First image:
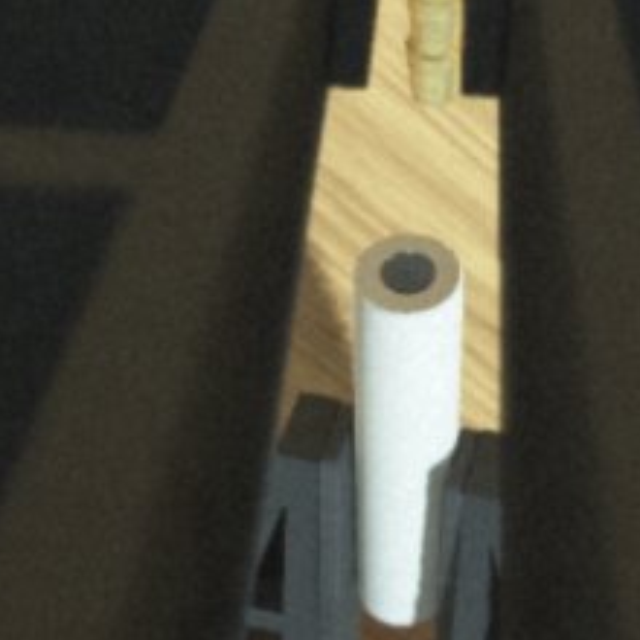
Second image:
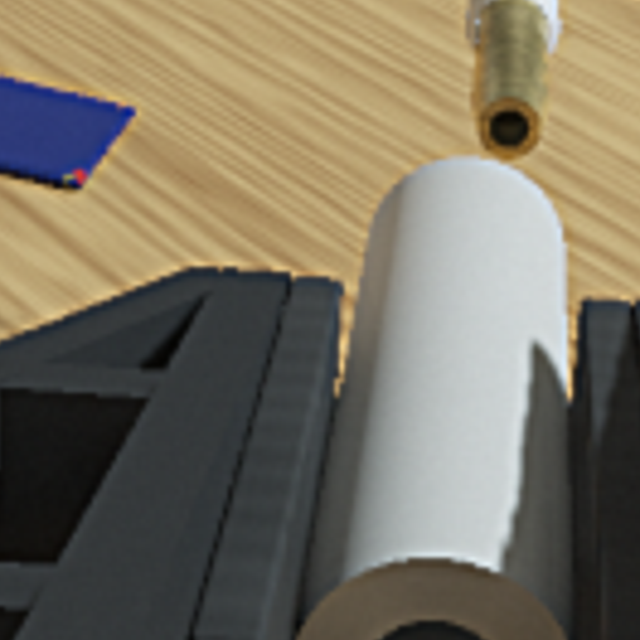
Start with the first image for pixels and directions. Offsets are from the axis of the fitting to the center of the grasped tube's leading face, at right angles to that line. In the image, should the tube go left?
No

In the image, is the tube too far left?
Yes
